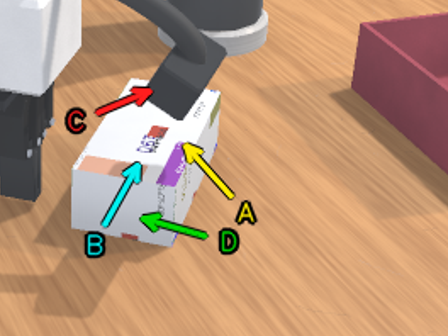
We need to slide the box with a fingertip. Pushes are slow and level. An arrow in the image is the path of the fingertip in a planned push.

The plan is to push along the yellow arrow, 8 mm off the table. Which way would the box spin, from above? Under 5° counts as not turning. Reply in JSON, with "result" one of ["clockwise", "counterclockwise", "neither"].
{"result": "counterclockwise"}
